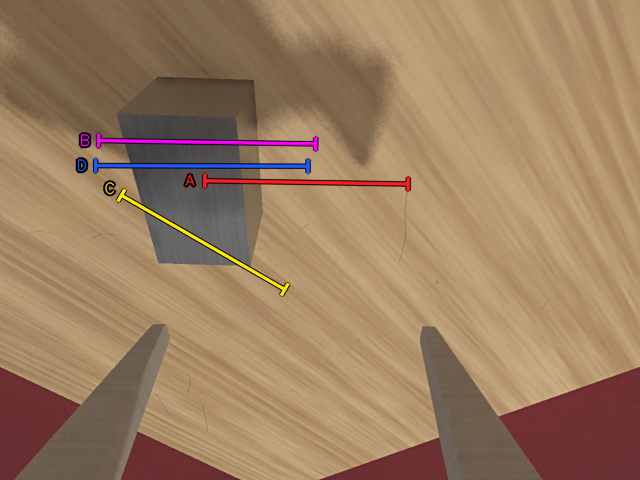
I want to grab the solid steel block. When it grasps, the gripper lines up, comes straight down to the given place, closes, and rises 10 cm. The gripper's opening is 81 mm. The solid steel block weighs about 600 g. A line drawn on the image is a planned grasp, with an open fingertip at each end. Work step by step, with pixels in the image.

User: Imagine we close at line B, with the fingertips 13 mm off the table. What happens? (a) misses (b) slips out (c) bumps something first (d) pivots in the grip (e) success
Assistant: Open fingertips: (98, 140) and (315, 143)
Way in: clear.
The fingers overlap it by 25 mm from their tips.
Width at the pads: 35 mm
Once gripped, the pads press on it head-on.
Weight: about 600 g
Center of mass: (205, 173), 10 mm horizontally from the middle of where it's gripped
The pads can hold that.
Answer: e
